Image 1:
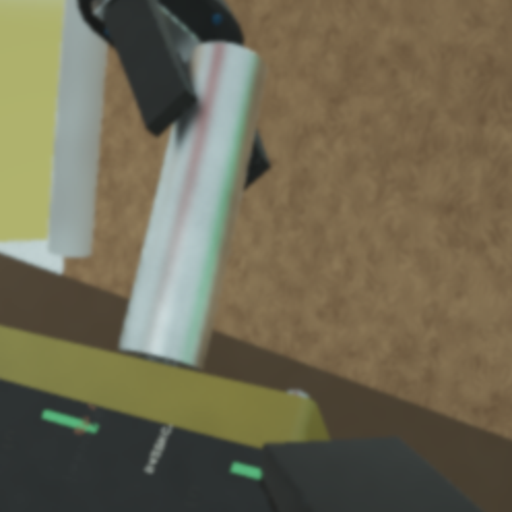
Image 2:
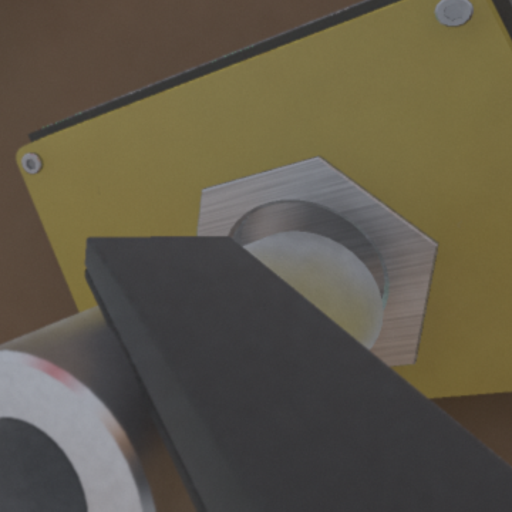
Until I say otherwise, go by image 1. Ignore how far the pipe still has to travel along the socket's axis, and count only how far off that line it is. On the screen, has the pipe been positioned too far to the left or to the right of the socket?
It has been positioned too far to the left.
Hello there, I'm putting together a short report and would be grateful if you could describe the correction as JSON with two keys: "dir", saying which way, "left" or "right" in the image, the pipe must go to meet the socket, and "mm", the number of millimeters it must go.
{"dir": "right", "mm": 1.9}
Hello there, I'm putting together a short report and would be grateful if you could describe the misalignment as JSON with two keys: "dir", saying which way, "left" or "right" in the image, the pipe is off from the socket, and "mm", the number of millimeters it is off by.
{"dir": "left", "mm": 1.9}
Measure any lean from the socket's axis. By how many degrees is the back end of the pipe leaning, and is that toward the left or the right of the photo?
5°, toward the left.
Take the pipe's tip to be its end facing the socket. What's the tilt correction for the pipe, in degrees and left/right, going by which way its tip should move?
5° left
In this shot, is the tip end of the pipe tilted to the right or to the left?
It's tilted to the right.
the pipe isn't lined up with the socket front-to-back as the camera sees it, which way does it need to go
forward, toward the camera
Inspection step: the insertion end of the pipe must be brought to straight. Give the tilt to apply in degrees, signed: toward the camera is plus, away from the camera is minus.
9°
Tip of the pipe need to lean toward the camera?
Yes
